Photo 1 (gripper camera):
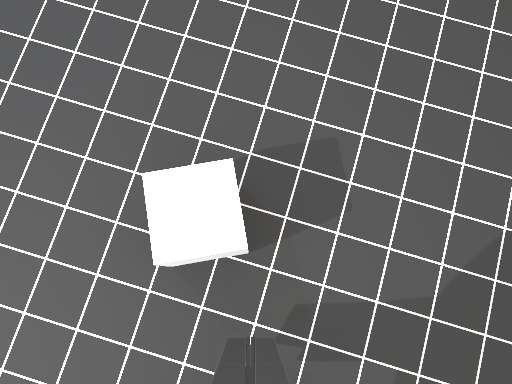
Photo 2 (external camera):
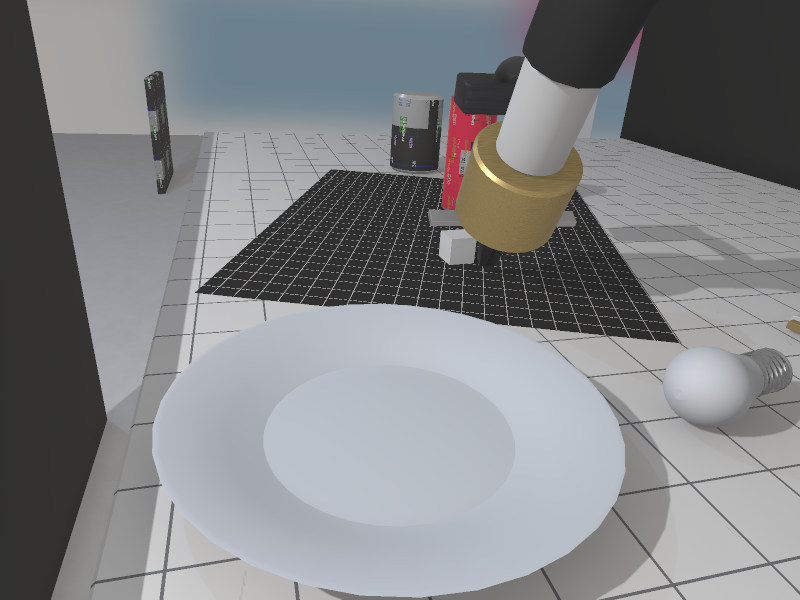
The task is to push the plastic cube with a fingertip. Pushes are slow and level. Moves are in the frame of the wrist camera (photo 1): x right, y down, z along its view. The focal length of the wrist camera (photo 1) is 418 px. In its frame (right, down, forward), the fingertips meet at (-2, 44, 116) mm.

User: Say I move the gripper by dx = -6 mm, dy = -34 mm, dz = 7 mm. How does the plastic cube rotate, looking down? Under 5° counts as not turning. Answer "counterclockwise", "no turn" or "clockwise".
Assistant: counterclockwise

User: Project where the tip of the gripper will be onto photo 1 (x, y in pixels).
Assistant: (228, 225)

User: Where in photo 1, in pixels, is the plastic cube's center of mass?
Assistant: (199, 216)

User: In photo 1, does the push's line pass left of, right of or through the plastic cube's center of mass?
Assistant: Right of it

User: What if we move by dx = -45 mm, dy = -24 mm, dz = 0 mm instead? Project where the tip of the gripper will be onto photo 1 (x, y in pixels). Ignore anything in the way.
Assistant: (87, 265)
